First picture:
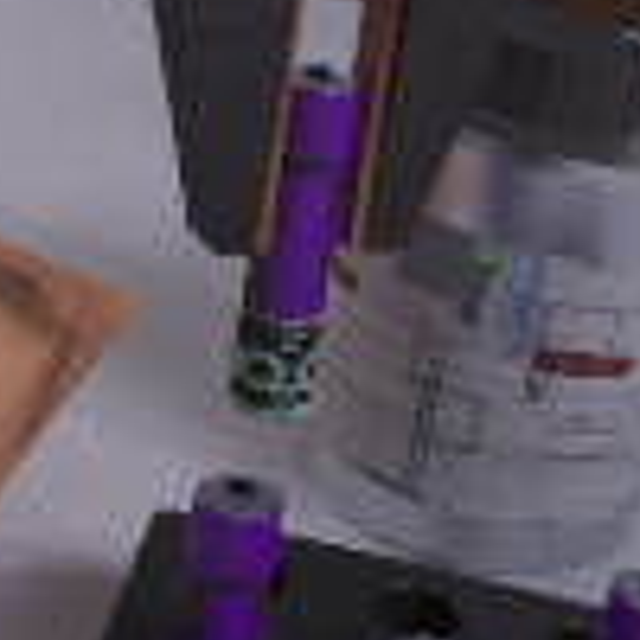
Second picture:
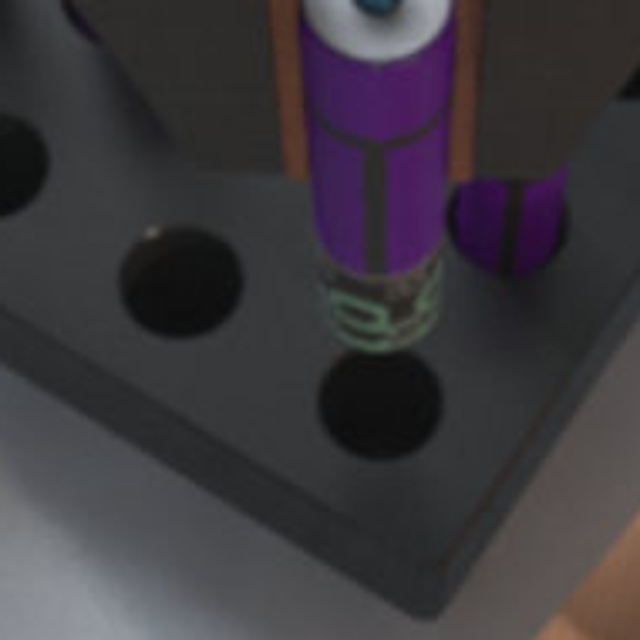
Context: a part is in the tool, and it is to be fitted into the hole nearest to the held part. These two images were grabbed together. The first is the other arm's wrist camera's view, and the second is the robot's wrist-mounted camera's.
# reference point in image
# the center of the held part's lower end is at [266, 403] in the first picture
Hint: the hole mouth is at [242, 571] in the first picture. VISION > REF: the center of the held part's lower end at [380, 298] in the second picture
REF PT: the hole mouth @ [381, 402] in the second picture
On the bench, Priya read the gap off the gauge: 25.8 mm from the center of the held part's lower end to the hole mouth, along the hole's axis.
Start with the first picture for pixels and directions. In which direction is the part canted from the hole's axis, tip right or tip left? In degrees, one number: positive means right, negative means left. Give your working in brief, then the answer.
Tip at [266, 403]
30 mm back along its center line: [301, 187]
If it were straight, that would be at [301, 187]
The difference has a component of 0.0 px right
At about 8.34 px/mm, that's 0.0 / 8.34 = 0.0 mm
Its rear end leans asin(0.0 / 30) = 0° that way
Answer: 0
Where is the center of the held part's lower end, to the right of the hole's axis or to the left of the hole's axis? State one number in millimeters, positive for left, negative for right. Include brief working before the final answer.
Tip at [266, 403], hole at [242, 571]
Gap along the axis ≈ 25.8 mm
Pushed straight in, it lands at [239, 567]
Its miss has a component of 3.7 px left
Scale that way ≈ 7.27 px/mm
Offset = 3.7 / 7.27 = 0.5 mm
Answer: 0.5
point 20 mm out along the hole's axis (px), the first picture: [263, 445]
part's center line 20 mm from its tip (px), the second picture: [378, 183]
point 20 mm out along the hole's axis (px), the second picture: [380, 316]
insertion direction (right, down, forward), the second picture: [-0.03, 0.25, 0.97]
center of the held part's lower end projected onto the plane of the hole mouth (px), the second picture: [381, 411]
